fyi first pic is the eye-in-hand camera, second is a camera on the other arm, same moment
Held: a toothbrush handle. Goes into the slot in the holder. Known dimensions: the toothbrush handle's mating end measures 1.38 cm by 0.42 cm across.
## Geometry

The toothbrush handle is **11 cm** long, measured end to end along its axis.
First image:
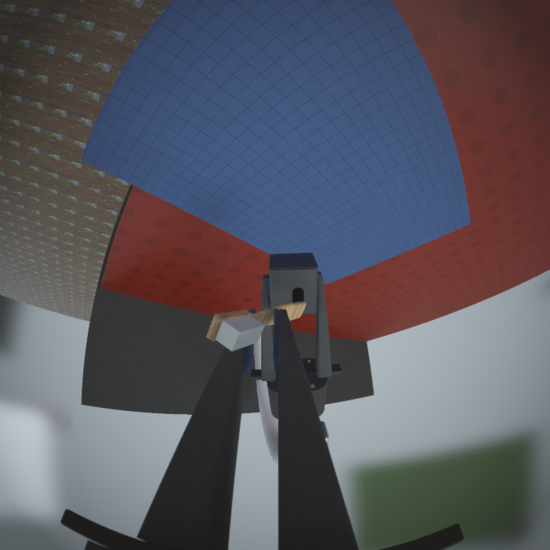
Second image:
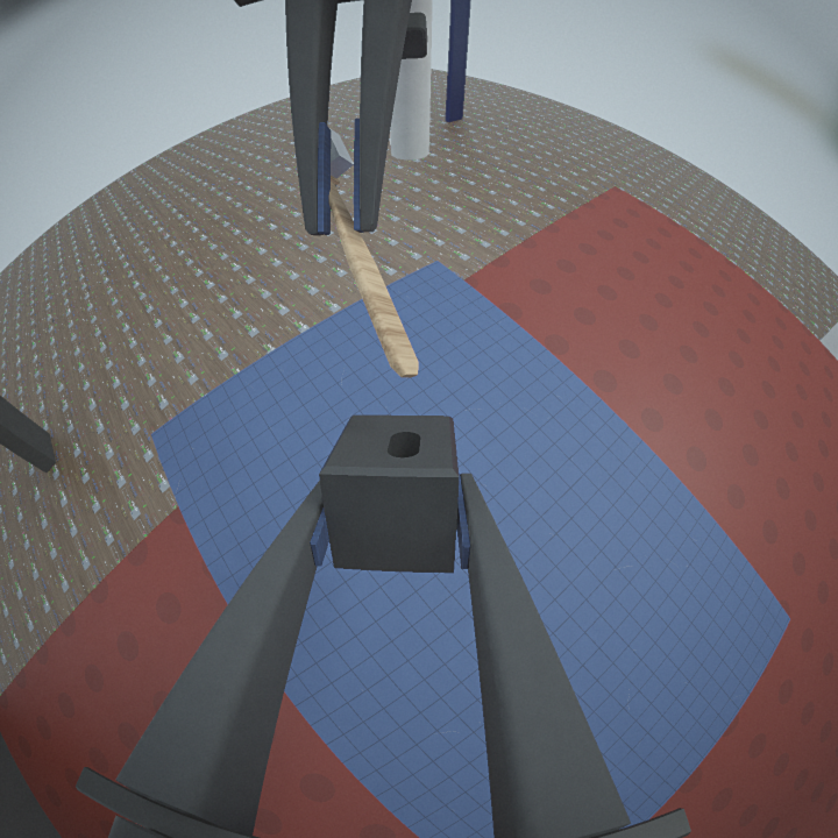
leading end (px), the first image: (302, 309)
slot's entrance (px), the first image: (298, 297)
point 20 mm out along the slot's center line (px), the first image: (299, 309)
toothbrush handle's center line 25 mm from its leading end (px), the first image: (290, 311)
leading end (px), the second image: (409, 375)
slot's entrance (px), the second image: (404, 443)
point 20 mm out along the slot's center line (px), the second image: (403, 384)
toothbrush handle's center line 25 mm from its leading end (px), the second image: (380, 306)
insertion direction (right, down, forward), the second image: [0.00, 0.93, 0.37]
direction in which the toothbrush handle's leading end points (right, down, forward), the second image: [0.38, 0.92, -0.09]
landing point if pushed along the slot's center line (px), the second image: (410, 442)
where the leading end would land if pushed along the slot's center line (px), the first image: (300, 296)

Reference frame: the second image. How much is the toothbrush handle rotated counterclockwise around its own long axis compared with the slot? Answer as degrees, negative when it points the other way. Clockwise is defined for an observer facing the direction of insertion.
-22

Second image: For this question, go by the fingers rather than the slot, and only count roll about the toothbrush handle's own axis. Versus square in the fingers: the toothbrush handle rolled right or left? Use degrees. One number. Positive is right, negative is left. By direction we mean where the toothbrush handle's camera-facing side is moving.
-28

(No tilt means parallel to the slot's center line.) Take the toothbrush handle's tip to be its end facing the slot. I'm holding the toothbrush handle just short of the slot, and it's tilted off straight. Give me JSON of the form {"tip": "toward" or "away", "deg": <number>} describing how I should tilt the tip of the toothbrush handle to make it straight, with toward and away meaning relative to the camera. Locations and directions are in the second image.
{"tip": "away", "deg": 28}

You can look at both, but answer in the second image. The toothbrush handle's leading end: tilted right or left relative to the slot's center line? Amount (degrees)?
21° right

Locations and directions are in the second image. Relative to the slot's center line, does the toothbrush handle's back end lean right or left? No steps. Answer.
left

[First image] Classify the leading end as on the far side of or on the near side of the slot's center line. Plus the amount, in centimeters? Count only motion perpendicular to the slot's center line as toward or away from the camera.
0.12 cm to the near side
